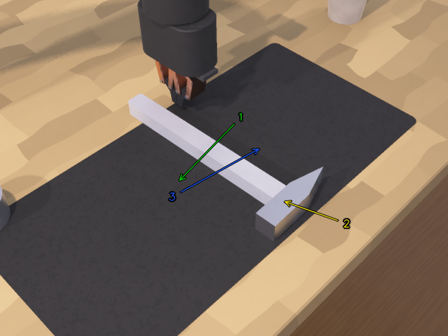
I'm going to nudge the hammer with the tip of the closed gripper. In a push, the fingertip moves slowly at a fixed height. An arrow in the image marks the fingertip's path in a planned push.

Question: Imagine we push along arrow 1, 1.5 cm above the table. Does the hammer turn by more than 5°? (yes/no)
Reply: yes
